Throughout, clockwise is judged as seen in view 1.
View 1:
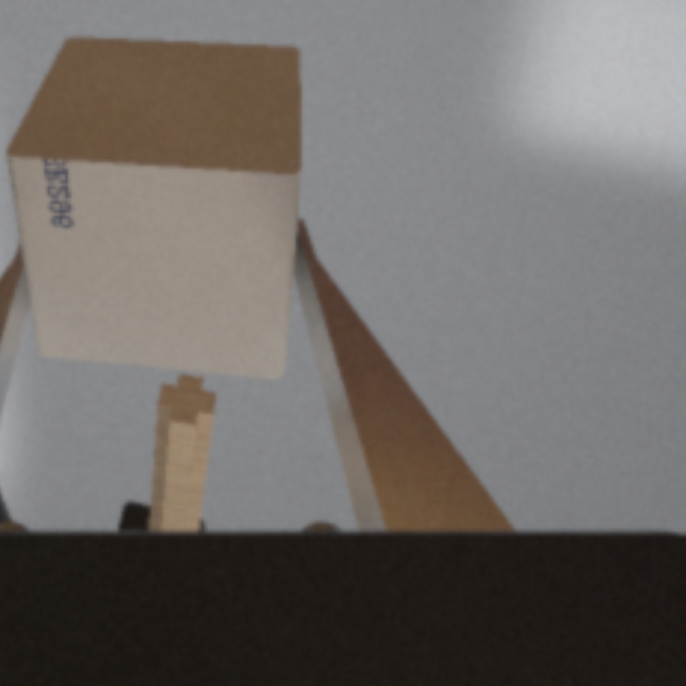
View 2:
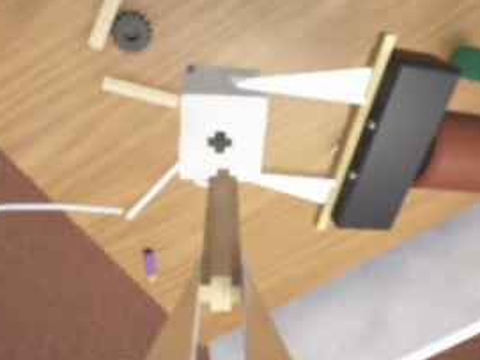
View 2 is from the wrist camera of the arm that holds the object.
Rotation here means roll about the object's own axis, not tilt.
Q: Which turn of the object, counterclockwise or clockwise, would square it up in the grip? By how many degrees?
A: 0°
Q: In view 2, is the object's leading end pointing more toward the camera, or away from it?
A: Away
